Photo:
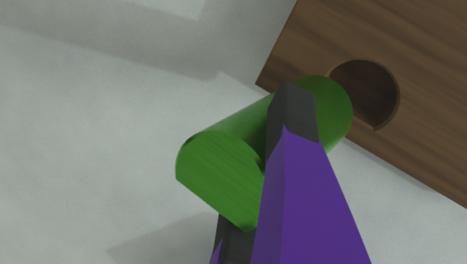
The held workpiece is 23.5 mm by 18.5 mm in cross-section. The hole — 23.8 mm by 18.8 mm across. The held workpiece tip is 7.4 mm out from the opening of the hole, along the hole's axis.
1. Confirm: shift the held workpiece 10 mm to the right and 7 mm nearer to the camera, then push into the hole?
Not yet. Swing the held workpiece's back end 10 degrees to the right and 2 degrees further from the camera, pivoting on its tip. Then make that move, and push it straight in.
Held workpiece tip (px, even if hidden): (317,111)
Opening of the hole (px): (358,97)
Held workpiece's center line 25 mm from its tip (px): (286,134)
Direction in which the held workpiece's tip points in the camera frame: [0.42, -0.31, 0.85]
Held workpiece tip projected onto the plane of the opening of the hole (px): (321,102)
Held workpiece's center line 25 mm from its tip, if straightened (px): (299,145)
